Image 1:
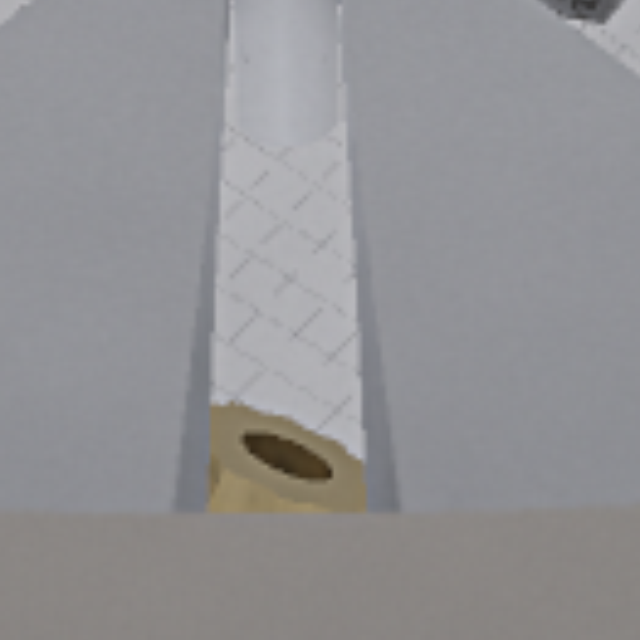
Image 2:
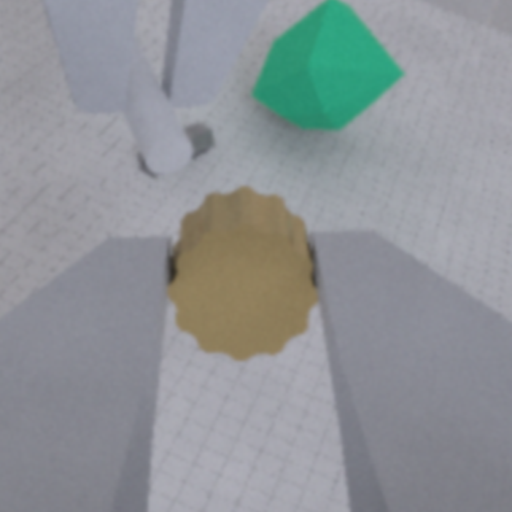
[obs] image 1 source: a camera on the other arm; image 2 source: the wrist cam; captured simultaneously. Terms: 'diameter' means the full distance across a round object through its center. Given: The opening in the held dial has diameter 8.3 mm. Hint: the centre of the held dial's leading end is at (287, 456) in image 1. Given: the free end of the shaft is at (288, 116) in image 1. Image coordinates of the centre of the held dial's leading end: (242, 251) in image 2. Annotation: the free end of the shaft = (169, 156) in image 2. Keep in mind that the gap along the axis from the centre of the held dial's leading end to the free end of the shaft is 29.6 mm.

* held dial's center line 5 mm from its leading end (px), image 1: (264, 505)
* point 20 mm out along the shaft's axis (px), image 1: (294, 306)
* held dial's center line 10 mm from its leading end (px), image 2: (243, 280)
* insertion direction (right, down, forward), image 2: [-0.37, -0.66, 0.65]
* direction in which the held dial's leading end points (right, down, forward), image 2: [-0.01, -0.30, 0.95]
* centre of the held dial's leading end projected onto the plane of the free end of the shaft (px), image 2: (173, 117)
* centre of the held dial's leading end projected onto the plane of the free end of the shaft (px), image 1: (277, 182)
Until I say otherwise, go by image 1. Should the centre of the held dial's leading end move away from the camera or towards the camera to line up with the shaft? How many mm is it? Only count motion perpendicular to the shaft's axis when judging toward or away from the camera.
away, 8.4 mm
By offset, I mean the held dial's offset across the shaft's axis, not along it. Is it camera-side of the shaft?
Yes.
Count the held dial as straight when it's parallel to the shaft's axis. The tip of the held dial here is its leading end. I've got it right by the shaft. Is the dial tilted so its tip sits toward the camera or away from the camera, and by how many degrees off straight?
Tip away from the camera, 24°
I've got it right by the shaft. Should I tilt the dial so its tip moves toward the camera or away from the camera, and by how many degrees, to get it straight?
Tip toward the camera, 24°
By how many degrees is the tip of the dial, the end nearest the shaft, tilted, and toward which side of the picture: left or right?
25° to the right
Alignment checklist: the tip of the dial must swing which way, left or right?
left
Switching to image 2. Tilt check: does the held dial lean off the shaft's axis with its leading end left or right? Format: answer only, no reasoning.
right
